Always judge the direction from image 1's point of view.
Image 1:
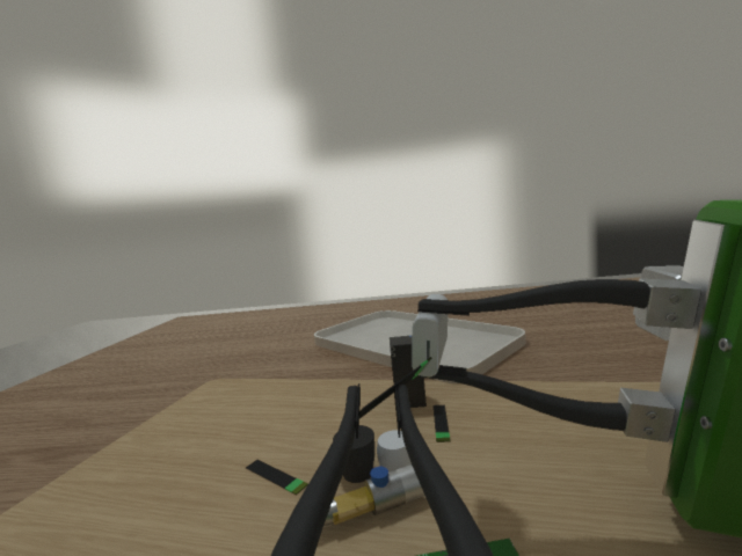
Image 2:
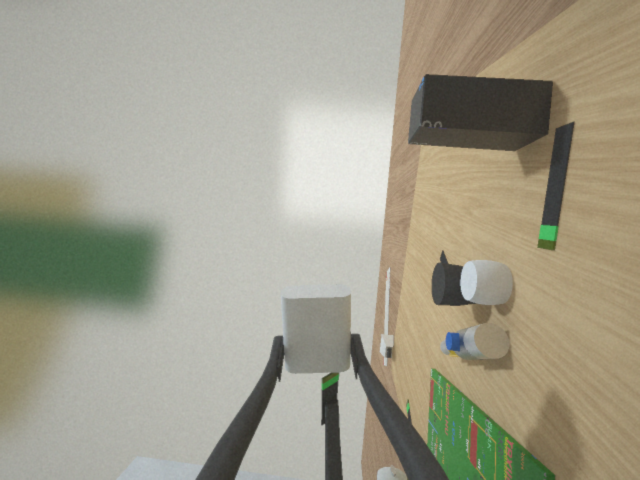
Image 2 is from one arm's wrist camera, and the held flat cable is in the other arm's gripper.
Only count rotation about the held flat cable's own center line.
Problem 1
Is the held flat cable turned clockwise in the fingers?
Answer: yes
